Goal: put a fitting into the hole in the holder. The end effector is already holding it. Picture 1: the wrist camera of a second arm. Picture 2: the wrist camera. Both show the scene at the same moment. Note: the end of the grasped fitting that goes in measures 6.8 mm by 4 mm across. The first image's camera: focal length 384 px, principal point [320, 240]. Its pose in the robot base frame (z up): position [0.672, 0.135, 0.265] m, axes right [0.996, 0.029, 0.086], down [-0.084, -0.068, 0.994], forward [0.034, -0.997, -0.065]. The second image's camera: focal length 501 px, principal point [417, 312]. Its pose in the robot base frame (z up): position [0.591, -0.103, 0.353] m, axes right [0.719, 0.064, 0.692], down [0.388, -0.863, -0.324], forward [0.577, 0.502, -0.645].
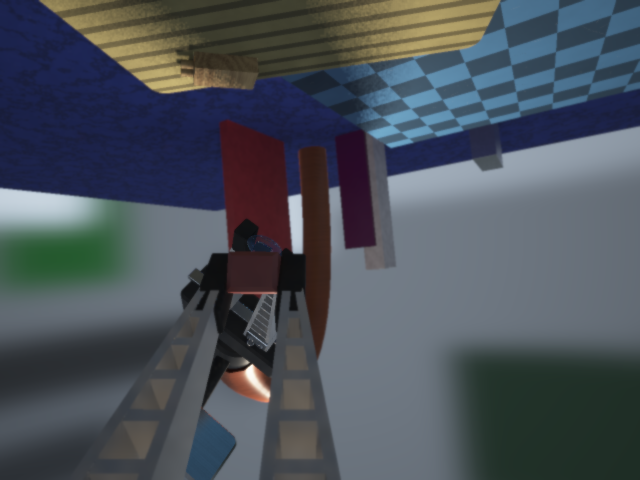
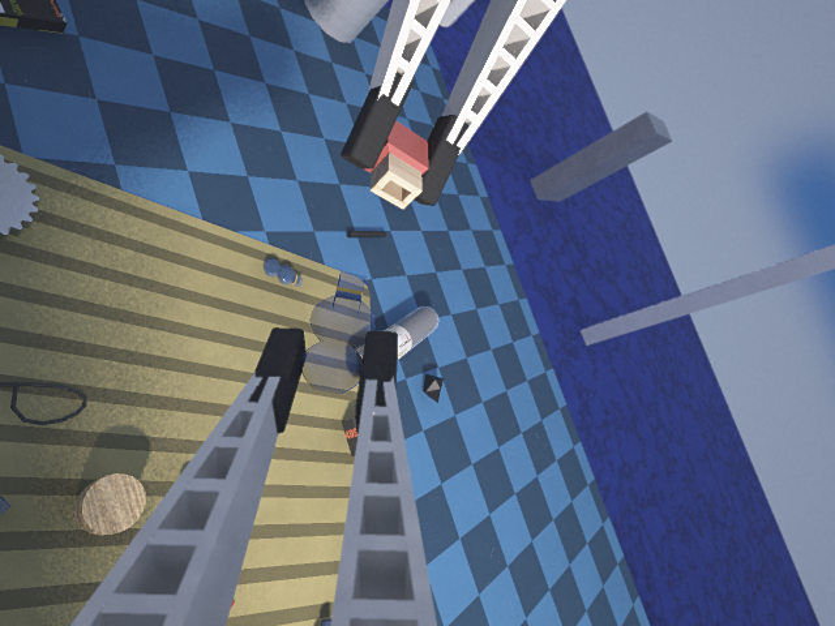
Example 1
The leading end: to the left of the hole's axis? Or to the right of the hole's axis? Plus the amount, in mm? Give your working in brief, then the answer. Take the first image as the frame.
Leading end at [261, 249], hole at [262, 277]
Gap along the axis ≈ 24.1 mm
Pushed straight in, it lands at [252, 239]
Its miss has a component of 10.8 px to the left
Scale that way ≈ 2.82 px/mm
Offset = 10.8 / 2.82 = 3.8 mm
Final answer: left, 3.8 mm

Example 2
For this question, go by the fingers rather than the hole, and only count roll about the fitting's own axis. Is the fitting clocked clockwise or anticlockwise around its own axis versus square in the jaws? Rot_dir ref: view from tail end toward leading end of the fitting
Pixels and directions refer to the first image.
clockwise

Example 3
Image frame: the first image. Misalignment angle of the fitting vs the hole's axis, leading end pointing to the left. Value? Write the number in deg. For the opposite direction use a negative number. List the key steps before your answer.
Leading end at [261, 249]
30 mm back along its center line: [267, 246]
If it were straight, that would be at [269, 258]
The difference has a component of 1.8 px to the left
At about 2.01 px/mm, that's 1.8 / 2.01 = 0.9 mm
Its tail end leans asin(0.9 / 30) = 2° that way, so its leading end points to the right
Final answer: -2

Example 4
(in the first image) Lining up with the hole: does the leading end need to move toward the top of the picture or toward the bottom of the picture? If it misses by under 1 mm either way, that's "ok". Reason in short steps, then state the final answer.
Leading end at [261, 249], hole at [262, 277]
Gap along the axis ≈ 24.1 mm
Pushed straight in, it lands at [252, 239]
Its miss has a component of 38.8 px toward the top of the picture
Scale that way ≈ 2.79 px/mm
Offset = 38.8 / 2.79 = 13.9 mm
Final answer: down

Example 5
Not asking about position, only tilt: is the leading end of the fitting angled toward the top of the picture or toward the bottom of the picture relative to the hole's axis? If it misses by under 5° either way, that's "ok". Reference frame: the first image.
down

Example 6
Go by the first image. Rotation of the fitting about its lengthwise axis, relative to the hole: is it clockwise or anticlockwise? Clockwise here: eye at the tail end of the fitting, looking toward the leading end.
anticlockwise

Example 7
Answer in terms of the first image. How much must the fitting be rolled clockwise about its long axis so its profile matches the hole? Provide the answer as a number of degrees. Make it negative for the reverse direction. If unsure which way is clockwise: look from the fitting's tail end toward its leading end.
29
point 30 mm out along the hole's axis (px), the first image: [271, 283]
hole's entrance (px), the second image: [396, 191]
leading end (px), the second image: [353, 276]
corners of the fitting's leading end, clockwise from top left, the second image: [340, 270], [365, 275], [365, 282], [340, 278]
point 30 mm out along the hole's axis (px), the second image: [394, 273]
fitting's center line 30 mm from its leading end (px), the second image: [329, 381]
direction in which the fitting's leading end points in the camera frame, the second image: [0.14, -0.88, 0.45]
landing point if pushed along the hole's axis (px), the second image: [357, 213]

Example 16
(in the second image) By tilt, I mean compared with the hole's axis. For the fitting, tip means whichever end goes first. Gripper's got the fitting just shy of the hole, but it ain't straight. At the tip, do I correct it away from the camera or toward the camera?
Away

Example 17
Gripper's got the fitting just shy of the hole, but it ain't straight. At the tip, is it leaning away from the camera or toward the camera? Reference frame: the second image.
Toward

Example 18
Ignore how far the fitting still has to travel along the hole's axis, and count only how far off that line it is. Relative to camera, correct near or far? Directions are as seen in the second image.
Near

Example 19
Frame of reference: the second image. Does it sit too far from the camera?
Yes.
